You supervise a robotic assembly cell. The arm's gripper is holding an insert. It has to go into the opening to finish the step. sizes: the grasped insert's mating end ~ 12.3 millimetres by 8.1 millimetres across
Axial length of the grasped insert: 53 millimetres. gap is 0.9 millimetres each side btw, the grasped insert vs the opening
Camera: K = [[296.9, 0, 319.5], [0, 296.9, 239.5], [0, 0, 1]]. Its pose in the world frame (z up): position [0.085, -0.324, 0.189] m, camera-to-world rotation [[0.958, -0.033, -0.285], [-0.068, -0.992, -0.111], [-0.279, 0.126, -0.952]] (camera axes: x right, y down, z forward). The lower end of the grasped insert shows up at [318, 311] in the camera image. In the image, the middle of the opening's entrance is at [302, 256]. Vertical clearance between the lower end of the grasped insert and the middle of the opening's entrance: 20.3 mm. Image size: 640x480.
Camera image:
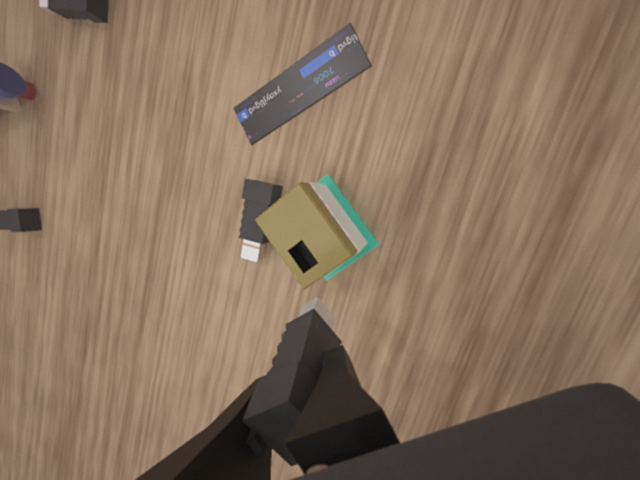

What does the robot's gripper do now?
Swing the insert's rear end 8° to the left and 15° toward the top of the picture, pivoting on its leading end. Roll it 3° anticlockwise, as seen from its rear end. Move the insert 1.42 cm to the left and 1.87 cm toward the top of the picture. Then push it straight in.
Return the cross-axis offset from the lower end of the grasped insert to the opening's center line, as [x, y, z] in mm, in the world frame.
[-12.9, 19.7, 0.0]
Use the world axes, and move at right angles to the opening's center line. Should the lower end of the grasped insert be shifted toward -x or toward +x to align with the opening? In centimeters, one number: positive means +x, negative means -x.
-1.29
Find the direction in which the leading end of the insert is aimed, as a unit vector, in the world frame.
[-0.11, 0.27, -0.95]
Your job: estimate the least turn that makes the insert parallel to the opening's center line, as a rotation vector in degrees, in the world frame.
[-16, -7, 0]
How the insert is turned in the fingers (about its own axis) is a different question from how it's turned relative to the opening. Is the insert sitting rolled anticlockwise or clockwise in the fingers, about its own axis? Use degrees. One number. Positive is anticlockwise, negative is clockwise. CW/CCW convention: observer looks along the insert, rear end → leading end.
11
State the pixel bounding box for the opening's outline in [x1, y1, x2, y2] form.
[287, 239, 318, 273]
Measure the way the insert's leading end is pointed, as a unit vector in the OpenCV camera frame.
[0.14, -0.39, 0.91]
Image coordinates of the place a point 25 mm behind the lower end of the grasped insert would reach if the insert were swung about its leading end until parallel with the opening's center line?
[298, 337]
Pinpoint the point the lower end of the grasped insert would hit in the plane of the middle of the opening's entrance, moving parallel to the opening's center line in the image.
[330, 296]
